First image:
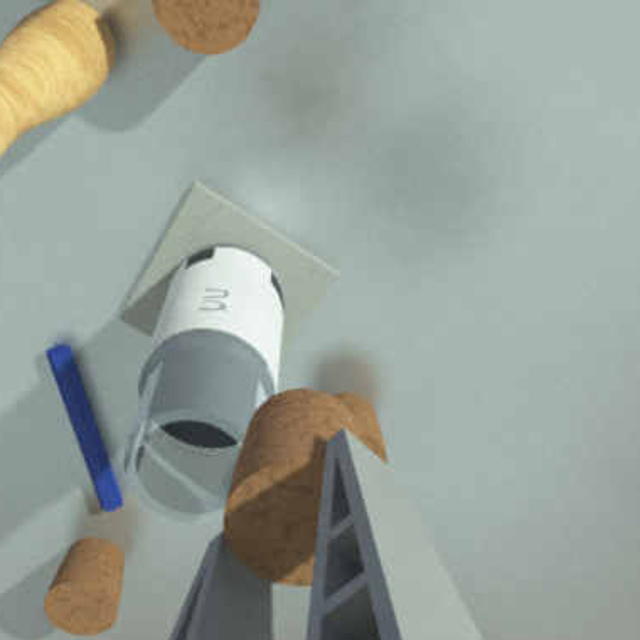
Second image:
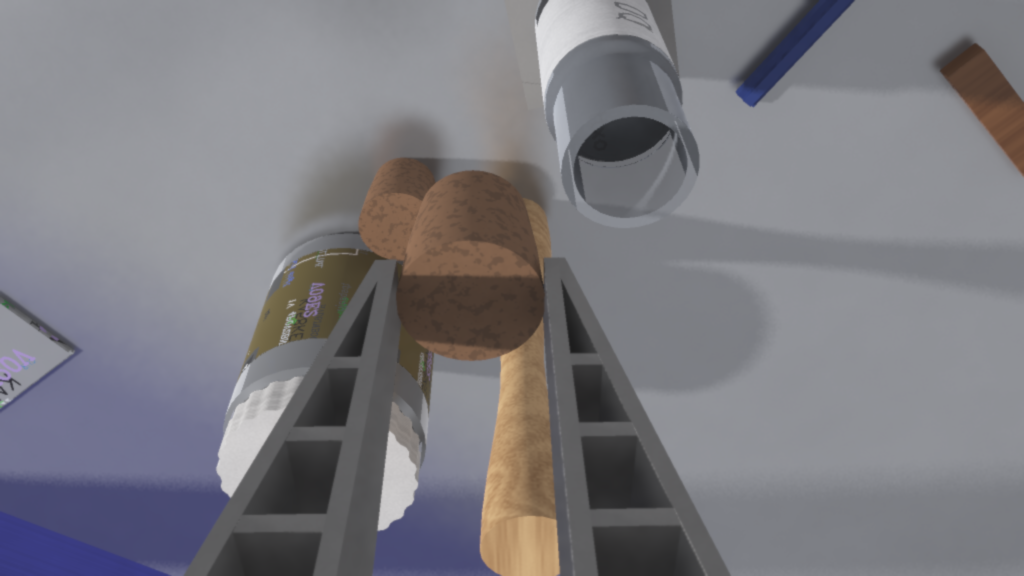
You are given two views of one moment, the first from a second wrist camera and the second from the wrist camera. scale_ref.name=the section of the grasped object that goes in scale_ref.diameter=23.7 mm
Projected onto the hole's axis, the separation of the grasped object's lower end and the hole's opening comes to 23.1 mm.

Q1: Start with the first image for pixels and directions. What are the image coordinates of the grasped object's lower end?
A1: (303, 437)

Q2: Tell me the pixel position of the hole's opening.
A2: (192, 468)

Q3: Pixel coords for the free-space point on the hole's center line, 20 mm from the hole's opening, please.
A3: (180, 523)

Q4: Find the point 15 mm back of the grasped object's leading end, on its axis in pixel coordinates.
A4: (302, 483)

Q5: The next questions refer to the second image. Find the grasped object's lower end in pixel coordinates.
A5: (473, 218)

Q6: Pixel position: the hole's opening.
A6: (630, 169)

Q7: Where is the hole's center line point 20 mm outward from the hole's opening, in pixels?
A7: (642, 217)

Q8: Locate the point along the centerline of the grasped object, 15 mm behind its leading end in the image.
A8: (472, 261)

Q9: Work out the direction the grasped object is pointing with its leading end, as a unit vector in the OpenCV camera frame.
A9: [-0.02, -0.58, 0.81]

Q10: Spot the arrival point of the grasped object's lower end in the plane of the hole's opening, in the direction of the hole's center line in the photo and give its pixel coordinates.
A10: (475, 161)

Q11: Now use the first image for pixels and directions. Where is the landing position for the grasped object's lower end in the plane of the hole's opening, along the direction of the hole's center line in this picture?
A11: (305, 379)

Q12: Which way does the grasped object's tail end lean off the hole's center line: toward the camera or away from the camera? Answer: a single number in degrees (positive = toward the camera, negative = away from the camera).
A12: 0

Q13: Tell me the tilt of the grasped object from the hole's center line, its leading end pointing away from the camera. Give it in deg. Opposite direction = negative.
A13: 0

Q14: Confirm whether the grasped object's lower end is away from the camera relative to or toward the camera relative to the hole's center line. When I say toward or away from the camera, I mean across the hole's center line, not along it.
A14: Toward

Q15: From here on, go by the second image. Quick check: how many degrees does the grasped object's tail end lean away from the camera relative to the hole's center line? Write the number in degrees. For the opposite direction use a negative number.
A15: 0
